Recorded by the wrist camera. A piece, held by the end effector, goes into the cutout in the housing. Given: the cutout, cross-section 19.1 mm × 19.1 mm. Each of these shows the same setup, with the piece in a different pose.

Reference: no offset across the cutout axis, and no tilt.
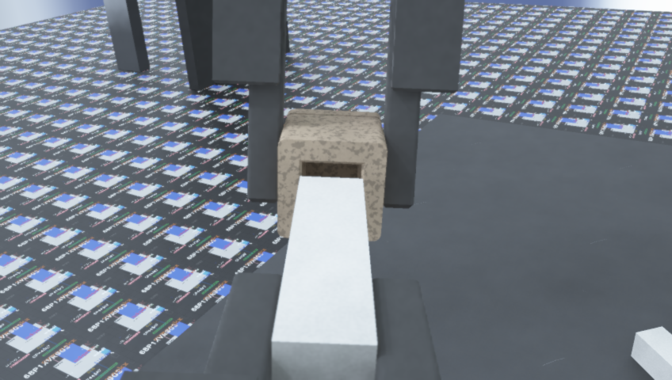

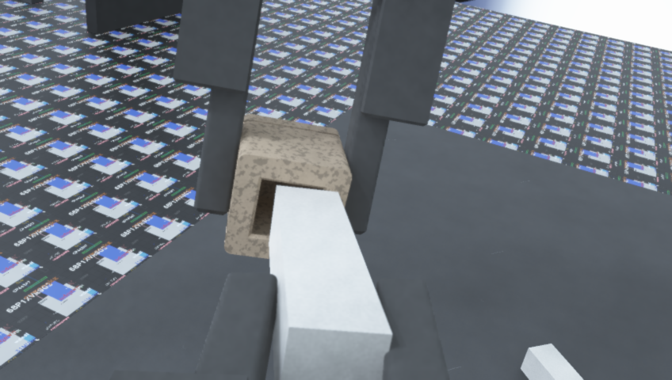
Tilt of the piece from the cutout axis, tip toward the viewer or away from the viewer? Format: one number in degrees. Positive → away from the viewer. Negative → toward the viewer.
7.2
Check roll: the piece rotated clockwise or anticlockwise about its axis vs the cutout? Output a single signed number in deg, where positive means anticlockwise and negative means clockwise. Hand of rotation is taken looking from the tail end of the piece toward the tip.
2.9
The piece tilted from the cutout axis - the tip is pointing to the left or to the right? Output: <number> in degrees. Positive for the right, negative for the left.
-1.2
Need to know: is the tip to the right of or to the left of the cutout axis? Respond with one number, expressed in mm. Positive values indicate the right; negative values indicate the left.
4.8
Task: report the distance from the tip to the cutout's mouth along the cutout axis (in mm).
1.4

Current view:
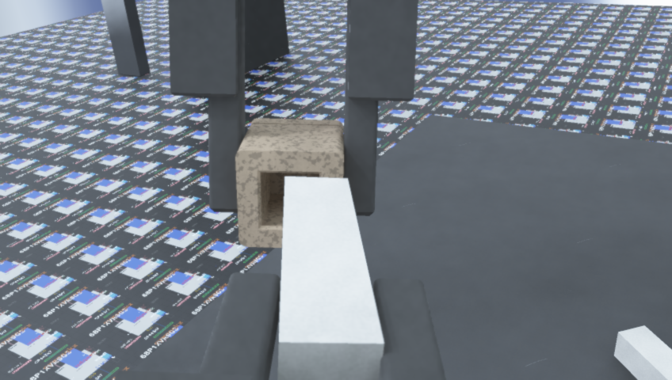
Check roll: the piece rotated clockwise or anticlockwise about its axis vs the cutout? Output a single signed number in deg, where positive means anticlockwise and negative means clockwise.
-2.3
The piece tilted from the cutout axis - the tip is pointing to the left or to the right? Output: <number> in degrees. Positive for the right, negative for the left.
-4.0
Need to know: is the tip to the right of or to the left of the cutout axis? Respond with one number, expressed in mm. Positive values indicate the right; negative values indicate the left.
8.1
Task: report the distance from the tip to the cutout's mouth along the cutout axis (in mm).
12.2

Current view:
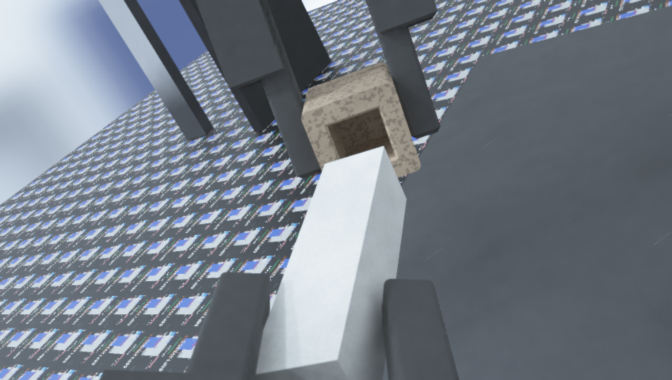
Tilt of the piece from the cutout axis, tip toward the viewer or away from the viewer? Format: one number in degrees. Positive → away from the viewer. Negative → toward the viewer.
-8.6
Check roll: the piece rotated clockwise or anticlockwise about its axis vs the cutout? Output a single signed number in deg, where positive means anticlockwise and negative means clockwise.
2.5
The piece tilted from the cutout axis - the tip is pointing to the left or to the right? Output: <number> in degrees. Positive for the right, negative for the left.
10.1
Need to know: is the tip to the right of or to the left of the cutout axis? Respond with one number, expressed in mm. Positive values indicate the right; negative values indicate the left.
0.1
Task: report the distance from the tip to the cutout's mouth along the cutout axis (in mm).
37.6

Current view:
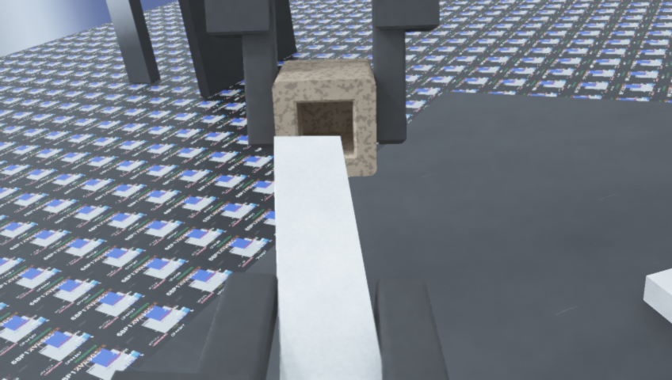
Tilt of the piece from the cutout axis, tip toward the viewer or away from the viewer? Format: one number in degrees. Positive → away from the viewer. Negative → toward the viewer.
-15.4
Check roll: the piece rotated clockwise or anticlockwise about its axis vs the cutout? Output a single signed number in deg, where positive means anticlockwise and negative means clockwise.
-4.3
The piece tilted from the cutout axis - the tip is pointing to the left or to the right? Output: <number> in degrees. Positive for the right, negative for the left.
-7.9
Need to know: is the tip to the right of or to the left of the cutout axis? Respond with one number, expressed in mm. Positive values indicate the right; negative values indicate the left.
-4.8
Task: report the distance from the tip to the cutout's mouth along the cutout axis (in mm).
31.3

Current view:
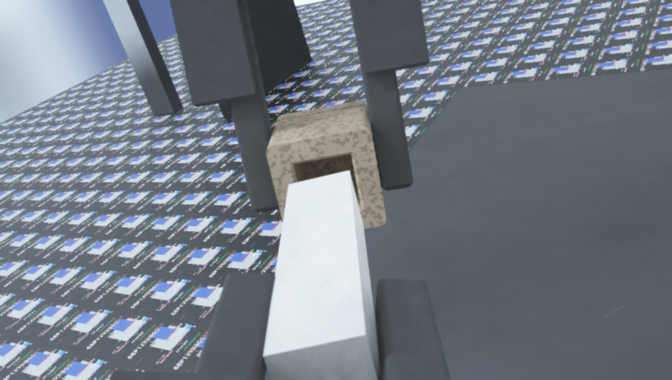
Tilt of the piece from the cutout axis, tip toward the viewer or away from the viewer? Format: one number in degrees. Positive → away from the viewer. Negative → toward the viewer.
-0.3
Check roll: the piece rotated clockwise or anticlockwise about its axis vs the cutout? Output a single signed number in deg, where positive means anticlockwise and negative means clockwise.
3.0
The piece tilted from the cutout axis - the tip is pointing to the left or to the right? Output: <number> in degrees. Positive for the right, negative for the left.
-1.3
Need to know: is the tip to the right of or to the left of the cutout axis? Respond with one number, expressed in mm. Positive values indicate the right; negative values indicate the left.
0.0
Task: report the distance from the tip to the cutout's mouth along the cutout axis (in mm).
14.7

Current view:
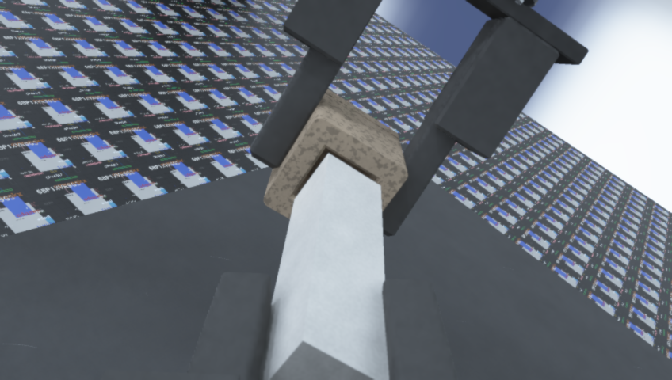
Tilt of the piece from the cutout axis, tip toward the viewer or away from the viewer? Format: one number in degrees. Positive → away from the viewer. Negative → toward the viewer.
-4.0
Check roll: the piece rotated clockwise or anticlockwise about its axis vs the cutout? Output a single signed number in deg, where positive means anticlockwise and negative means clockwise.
-1.2
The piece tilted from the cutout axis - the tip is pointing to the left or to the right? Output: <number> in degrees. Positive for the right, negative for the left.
1.5
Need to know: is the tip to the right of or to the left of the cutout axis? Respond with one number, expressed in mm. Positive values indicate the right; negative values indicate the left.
0.8
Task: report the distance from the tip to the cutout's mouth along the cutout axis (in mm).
7.4

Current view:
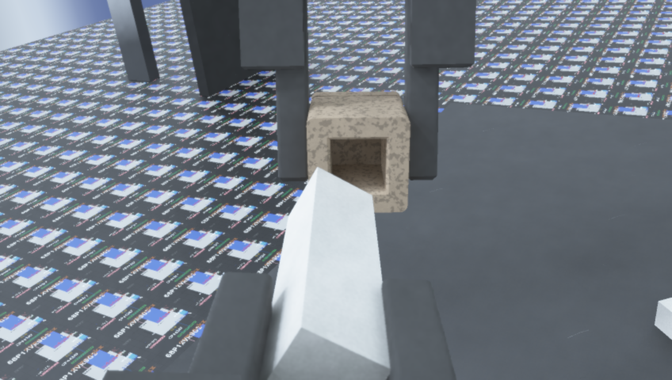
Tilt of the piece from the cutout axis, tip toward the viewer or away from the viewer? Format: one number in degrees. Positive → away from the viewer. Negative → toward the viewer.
0.0
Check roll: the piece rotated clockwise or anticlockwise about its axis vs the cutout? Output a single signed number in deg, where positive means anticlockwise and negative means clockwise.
-30.0
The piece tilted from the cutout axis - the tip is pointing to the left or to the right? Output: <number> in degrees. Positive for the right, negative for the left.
0.0
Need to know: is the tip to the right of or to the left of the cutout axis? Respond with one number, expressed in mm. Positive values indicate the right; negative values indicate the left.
-9.3
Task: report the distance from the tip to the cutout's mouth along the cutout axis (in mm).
24.5
